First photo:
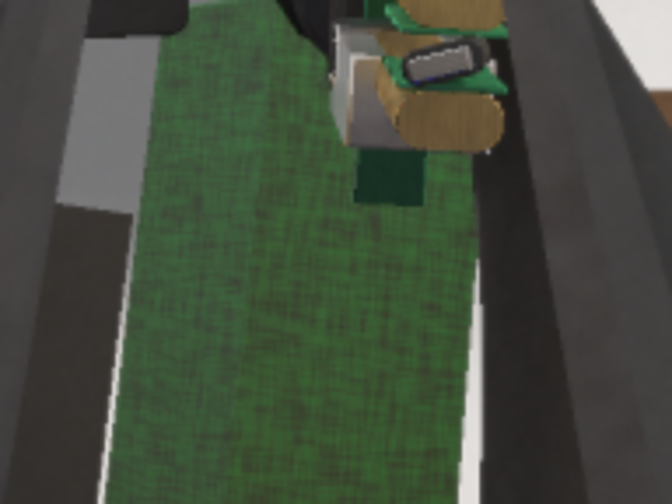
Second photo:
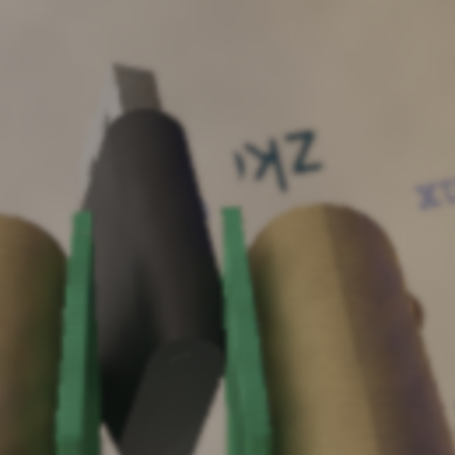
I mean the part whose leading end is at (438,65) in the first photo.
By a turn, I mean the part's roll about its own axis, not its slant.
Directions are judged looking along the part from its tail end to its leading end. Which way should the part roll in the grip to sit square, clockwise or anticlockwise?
Anticlockwise
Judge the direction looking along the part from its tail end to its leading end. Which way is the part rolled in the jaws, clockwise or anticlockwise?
Clockwise
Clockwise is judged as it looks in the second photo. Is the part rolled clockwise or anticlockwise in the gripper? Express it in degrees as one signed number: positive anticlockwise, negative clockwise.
-18
